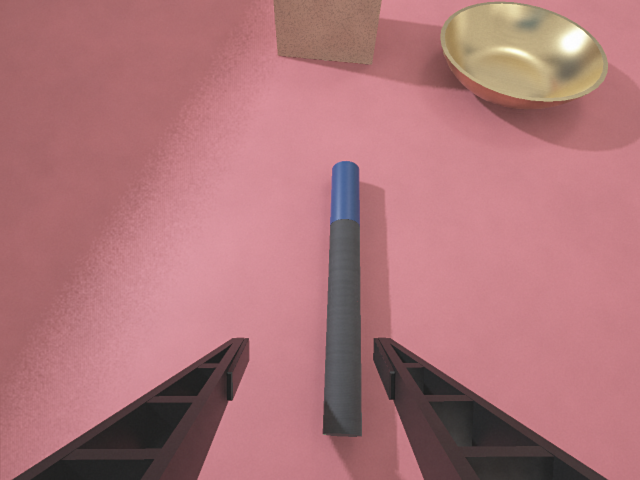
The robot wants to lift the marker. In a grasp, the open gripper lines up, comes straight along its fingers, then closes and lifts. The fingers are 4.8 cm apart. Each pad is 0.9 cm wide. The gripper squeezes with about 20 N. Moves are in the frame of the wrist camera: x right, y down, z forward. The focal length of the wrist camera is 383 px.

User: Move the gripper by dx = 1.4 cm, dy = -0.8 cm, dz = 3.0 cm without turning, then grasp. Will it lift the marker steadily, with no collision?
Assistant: Yes

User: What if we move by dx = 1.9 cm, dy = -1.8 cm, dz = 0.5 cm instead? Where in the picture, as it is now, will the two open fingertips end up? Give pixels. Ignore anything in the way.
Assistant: (300, 301) and (419, 301)
